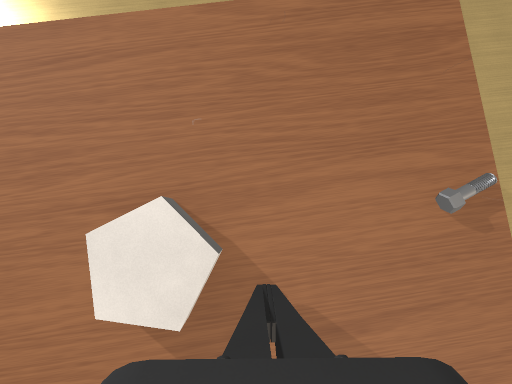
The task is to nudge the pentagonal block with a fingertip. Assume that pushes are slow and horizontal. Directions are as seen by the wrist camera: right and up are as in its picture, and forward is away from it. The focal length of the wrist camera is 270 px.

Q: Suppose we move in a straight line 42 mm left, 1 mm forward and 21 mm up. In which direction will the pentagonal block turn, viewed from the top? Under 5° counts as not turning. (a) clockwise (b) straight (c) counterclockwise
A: c
